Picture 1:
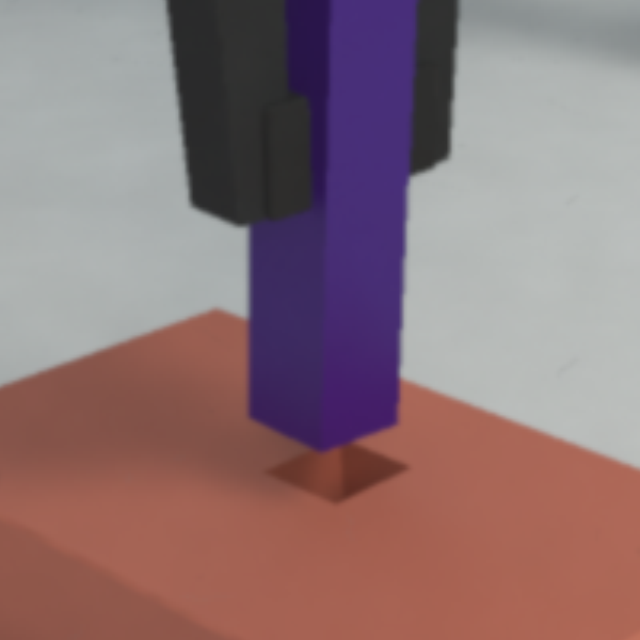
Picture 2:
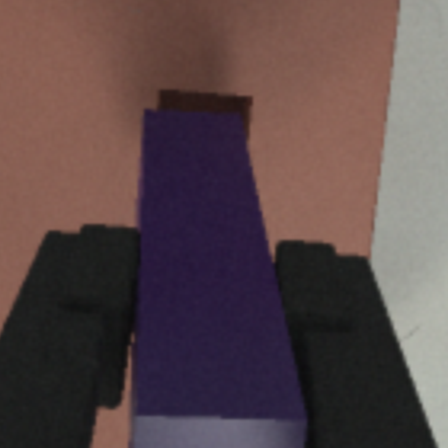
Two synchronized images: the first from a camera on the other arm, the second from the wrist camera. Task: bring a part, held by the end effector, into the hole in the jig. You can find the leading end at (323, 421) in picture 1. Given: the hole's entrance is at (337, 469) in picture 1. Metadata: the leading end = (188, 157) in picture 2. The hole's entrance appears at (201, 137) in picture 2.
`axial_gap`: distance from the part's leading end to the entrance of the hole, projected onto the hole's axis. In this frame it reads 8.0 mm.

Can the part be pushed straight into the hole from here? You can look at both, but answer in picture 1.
Not yet. Swing the part's rear end 4.8 deg to the left, pivoting on its leading end. Move the part 1.4 mm to the right and 1.2 mm further from the camera. Then guide it straight in.

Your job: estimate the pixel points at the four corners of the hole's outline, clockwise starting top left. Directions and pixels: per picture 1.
(262, 472), (339, 437), (412, 467), (335, 504)

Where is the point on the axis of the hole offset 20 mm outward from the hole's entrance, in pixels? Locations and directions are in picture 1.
(328, 335)

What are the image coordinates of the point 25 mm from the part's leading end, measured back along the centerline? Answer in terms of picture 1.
(327, 244)

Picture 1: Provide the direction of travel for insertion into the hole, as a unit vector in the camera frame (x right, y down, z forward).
[-0.02, 0.86, 0.51]

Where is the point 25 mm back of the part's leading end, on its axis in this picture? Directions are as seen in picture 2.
(195, 250)

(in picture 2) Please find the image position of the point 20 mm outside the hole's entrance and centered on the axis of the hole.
(199, 195)

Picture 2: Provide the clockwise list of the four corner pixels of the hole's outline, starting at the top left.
(158, 88), (252, 96), (244, 185), (151, 177)

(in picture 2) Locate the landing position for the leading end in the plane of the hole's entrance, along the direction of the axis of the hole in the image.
(190, 136)

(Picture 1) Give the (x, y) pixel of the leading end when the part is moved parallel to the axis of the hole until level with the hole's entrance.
(327, 474)

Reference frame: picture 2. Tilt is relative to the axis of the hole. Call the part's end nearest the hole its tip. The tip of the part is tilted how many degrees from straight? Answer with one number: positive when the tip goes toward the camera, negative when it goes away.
+2.8°

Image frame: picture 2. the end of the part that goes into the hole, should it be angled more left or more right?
right
